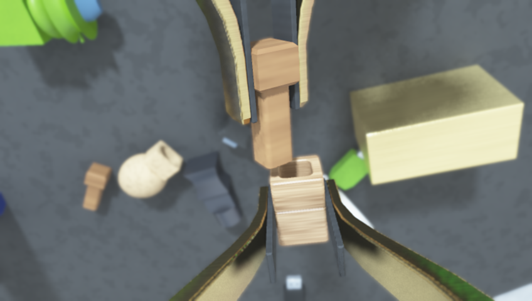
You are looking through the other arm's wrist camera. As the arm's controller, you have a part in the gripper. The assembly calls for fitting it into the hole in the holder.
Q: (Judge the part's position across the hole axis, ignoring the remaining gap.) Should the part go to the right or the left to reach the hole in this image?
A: The right
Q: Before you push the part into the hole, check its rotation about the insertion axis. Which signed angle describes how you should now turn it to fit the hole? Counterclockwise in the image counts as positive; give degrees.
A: -34°
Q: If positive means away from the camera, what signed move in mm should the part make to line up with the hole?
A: +2.6 mm
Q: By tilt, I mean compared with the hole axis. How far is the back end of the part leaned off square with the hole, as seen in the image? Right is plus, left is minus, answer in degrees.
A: 3°
